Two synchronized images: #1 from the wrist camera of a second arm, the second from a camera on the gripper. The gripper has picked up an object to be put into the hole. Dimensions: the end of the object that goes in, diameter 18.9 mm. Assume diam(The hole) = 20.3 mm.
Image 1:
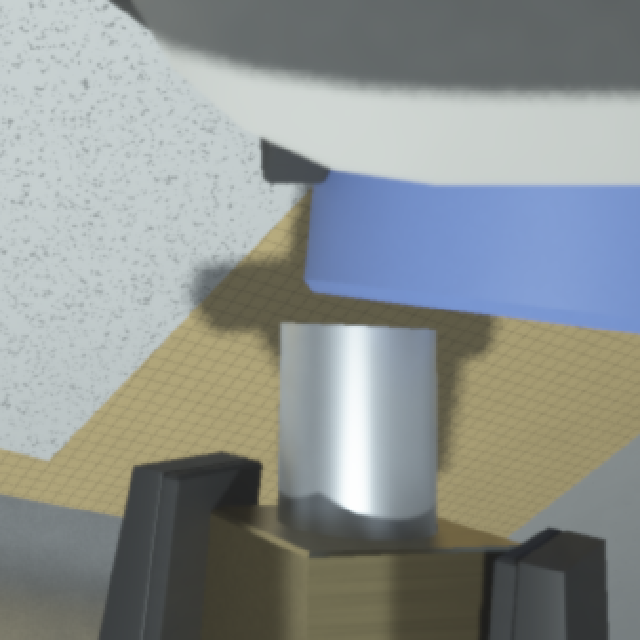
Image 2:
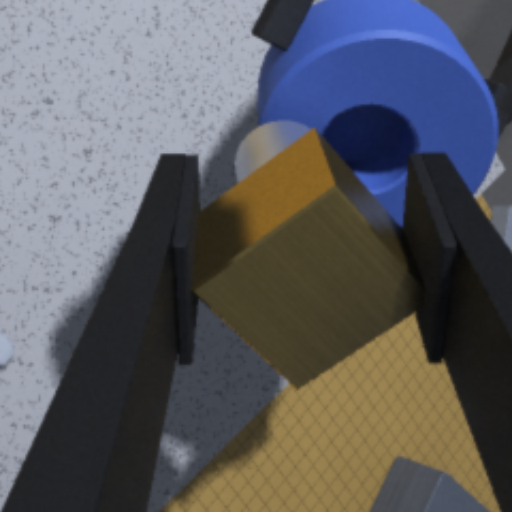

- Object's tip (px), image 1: (357, 326)
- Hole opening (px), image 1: (509, 317)
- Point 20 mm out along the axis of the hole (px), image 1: (495, 496)
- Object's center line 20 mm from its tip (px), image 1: (356, 494)
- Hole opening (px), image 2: (367, 150)
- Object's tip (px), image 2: (280, 161)
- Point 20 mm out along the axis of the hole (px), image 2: (381, 201)
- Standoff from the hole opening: 3 mm
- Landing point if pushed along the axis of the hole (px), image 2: (280, 153)
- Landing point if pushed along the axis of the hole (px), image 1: (360, 298)

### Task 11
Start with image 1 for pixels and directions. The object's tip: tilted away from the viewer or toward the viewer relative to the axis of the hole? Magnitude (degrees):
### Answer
1° away

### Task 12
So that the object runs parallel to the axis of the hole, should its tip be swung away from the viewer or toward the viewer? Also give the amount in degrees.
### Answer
1° toward

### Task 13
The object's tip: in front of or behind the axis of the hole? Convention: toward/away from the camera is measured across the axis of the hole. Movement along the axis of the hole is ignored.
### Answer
Behind

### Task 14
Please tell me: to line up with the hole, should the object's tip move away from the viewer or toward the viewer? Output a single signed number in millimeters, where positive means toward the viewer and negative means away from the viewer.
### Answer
6

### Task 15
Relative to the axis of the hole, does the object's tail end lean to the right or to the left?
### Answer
Right

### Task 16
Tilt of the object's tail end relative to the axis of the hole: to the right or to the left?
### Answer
Right
